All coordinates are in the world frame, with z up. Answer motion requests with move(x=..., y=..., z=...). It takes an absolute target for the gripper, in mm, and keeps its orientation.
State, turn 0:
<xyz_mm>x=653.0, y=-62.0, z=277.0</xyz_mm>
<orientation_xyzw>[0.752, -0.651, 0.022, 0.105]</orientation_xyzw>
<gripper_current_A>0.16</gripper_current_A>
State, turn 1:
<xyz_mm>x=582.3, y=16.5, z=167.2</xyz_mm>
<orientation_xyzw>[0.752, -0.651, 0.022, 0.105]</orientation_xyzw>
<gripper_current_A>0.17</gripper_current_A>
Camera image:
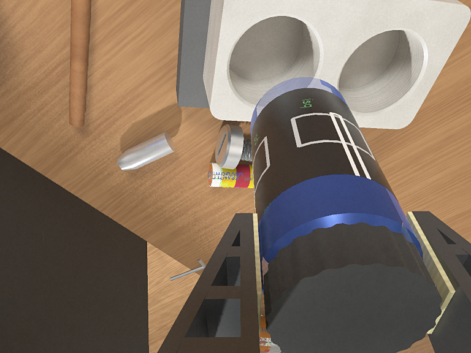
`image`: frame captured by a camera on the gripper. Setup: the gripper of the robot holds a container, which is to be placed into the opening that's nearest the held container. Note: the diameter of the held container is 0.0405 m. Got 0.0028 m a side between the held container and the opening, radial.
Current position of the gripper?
x=582.3, y=16.5, z=167.2
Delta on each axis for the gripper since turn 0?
x=-70.7, y=78.5, z=-109.8
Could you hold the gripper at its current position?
move(x=582.3, y=16.5, z=167.2)
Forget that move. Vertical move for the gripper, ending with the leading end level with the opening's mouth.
move(x=582.3, y=16.5, z=121.7)
